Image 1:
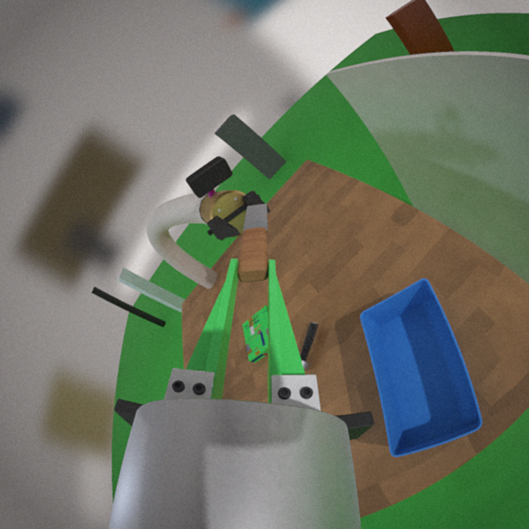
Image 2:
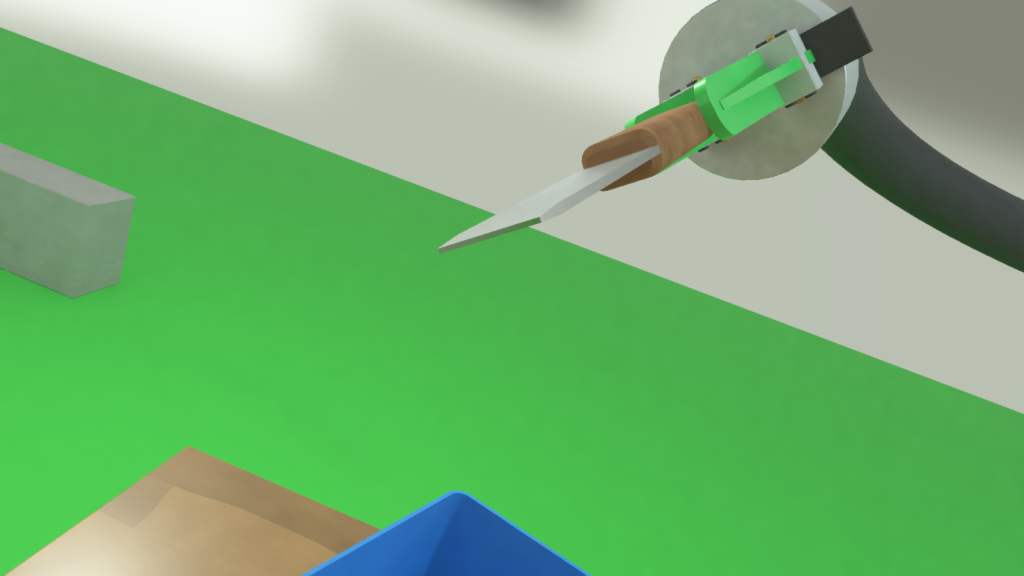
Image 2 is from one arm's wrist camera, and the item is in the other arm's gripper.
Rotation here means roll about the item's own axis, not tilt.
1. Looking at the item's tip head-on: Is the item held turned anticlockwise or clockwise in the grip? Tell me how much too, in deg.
clockwise, 9°
